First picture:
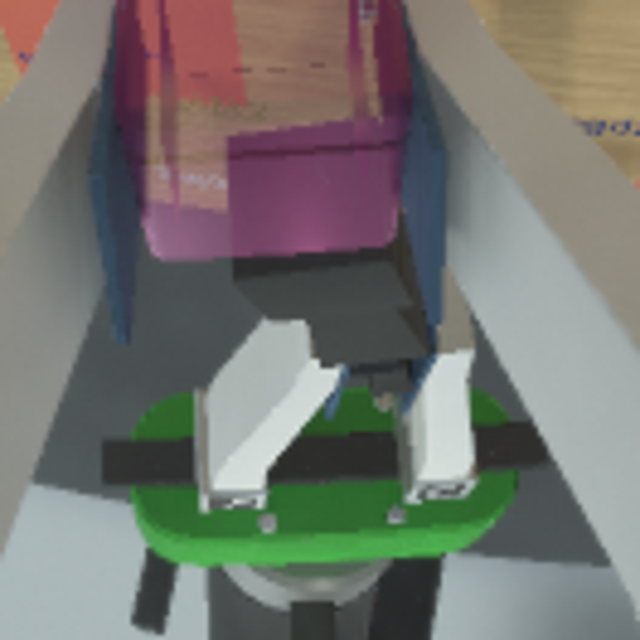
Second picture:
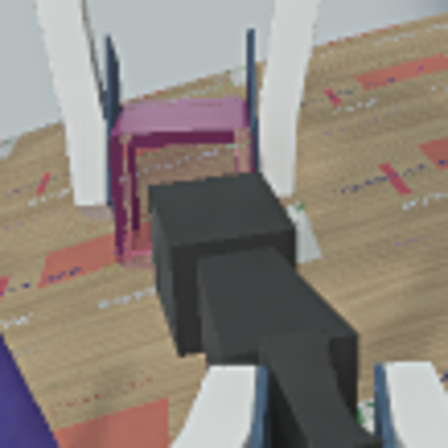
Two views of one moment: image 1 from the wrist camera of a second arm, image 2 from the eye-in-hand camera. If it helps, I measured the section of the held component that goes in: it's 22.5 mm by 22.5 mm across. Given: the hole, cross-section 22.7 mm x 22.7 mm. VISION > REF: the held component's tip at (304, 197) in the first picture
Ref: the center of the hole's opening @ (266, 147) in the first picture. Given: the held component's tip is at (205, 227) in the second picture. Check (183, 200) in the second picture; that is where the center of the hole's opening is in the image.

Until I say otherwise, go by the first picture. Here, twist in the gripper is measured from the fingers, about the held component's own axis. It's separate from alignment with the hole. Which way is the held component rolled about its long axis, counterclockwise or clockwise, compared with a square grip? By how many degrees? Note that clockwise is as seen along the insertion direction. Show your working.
Across its leading end, its midline runs from (230, 206) to (380, 186)
Square in the fingers, that would run from (230, 204) to (380, 188)
So it's rolled about 1° clockwise
Answer: Clockwise, 1°

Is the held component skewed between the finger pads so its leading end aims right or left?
Left

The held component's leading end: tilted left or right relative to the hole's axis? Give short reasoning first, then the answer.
Leading end at (304, 197)
50 mm back along its center line: (358, 281)
If it were straight, that would be at (306, 325)
The difference has a component of 54.5 px right
At about 5.7 px/mm, that's 54.5 / 5.7 = 9.6 mm
Its rear end leans asin(9.6 / 50) = 11° that way, so its leading end points left
Answer: Left

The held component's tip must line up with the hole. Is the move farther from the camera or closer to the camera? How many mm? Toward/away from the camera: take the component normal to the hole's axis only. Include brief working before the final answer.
The first picture: leading end at (304, 197), hole at (266, 147)
The second picture: leading end at (205, 227), hole at (183, 200)
Let g be the gap along the axis, d the offset away from the first picture's camera, and s the offset to the right in the first picture
s ≈ 4.7 mm
In the first picture it looks 7.3 mm out along the axis: 0.49 g - 0.87 d + 0.03 s = 7.3
In the second picture it looks 5.0 mm out along the axis: 0.3 g + 0.94 d - 0.14 s = 5.0
Solving: g = 16.1 mm, d = 0.9 mm
Answer: Closer, 0.9 mm

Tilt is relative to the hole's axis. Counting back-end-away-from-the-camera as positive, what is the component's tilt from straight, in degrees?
9 degrees

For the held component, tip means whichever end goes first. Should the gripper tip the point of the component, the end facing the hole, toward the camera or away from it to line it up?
Away from it
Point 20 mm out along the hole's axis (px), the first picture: (271, 215)
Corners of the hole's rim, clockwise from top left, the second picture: (126, 151), (234, 146), (238, 248), (133, 253)
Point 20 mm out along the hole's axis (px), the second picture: (181, 231)
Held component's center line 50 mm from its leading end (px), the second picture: (270, 367)
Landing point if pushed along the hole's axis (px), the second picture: (205, 202)
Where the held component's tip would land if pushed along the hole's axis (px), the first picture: (303, 139)

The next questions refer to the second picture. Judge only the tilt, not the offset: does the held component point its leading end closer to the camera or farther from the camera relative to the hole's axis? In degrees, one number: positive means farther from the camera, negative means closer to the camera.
-7
